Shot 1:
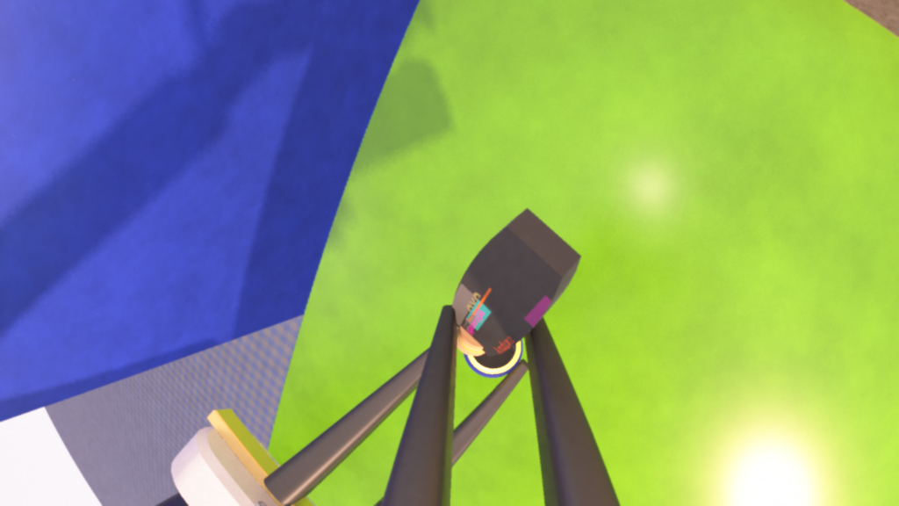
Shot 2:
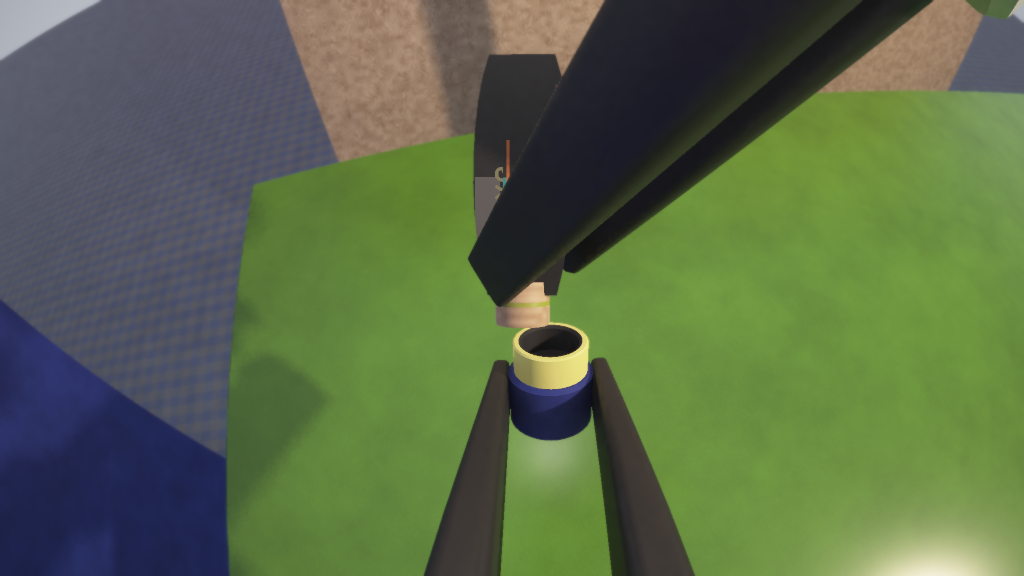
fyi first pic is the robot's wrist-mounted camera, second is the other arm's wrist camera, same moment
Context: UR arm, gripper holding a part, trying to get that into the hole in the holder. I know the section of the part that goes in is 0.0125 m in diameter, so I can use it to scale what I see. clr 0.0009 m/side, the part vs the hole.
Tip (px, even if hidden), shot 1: (472, 338)
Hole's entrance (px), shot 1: (493, 346)
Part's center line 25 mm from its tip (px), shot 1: (493, 310)
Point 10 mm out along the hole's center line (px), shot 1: (494, 343)
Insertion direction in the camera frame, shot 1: [0.07, 0.27, 0.96]
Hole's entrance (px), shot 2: (550, 340)
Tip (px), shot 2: (522, 324)
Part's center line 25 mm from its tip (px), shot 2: (522, 216)
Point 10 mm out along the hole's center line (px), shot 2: (550, 303)
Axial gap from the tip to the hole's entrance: 6.3 mm
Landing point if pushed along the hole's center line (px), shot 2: (523, 347)
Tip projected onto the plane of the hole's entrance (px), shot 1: (473, 339)
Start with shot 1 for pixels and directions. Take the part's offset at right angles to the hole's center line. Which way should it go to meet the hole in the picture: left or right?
Right
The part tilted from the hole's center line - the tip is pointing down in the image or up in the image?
Down
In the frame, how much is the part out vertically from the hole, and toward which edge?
2.3 mm, toward the top edge
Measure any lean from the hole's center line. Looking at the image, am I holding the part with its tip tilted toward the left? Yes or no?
Yes
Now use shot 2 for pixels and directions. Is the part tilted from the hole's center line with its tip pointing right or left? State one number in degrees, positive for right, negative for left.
-2
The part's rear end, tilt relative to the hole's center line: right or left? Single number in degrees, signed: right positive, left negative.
+2
